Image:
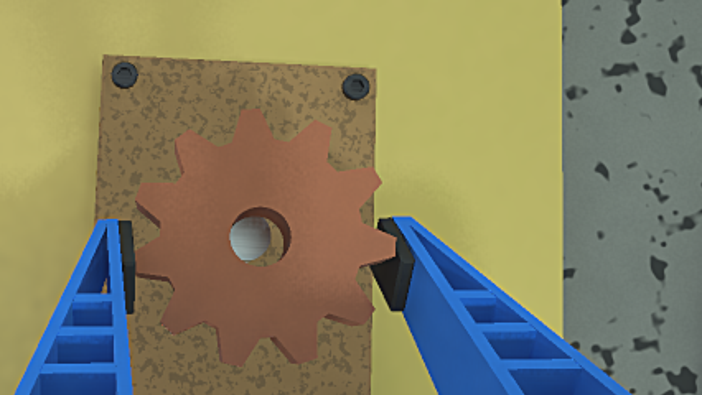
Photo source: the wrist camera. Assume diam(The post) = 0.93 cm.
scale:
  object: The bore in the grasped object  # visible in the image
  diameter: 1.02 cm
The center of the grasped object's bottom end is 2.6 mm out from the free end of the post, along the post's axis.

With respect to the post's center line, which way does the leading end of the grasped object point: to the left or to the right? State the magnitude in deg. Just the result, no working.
right, 6°

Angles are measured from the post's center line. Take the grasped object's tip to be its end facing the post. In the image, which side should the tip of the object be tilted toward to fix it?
Left

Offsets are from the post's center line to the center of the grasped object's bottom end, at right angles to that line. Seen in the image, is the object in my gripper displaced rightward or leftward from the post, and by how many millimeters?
Rightward, 1 mm

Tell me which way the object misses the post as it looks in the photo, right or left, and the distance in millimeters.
Right, 1 millimeter

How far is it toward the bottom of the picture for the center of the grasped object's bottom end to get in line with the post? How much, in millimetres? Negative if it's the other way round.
-2

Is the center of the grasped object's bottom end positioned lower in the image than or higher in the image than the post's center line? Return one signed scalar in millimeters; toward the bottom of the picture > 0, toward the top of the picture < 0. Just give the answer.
+2

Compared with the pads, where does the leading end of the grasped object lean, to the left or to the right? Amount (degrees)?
right, 6°
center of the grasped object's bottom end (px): x=255, y=244
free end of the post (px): x=245, y=235
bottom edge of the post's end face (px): x=246, y=260
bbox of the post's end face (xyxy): [220, 210, 270, 260]
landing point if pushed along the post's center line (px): x=252, y=245
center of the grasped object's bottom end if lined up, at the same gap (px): x=248, y=233
